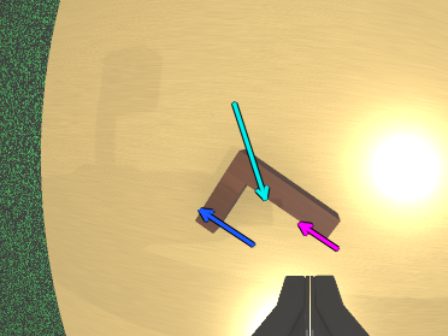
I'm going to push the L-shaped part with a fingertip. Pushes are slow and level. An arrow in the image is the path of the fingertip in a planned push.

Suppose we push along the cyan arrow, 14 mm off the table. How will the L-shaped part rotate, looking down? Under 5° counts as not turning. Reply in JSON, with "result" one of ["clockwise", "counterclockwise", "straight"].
{"result": "counterclockwise"}
